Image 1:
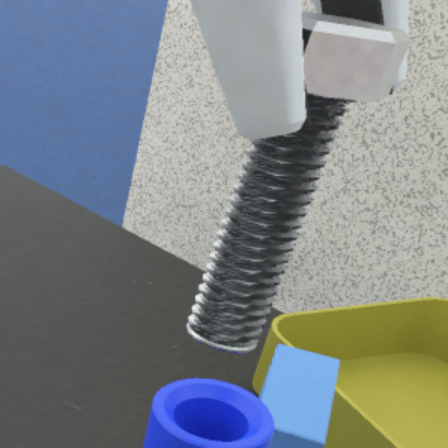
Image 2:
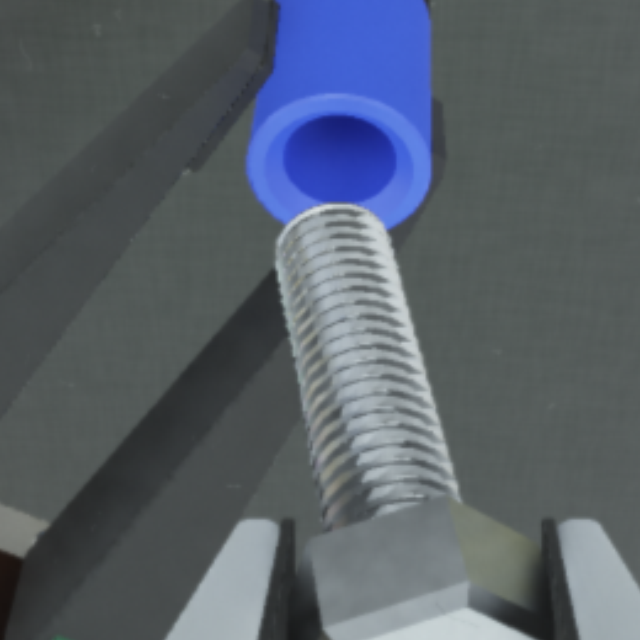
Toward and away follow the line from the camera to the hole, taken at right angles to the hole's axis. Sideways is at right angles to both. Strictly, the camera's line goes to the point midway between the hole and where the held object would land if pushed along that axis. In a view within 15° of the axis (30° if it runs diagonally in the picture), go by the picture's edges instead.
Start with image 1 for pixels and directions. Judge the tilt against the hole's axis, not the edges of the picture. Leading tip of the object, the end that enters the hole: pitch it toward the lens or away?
Away
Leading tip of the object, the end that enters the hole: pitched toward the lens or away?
Toward the lens
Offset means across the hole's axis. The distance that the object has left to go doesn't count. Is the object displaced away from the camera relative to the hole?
Yes
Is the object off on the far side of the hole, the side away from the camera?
Yes
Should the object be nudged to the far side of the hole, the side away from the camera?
No
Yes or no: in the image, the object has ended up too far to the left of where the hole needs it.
Yes
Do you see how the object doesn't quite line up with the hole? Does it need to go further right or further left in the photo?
It needs to go further right.
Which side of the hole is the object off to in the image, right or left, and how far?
Left, 1.8 mm
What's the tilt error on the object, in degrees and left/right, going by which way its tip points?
5° left
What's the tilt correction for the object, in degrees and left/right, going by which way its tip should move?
5° right
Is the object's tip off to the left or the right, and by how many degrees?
The left, 5°
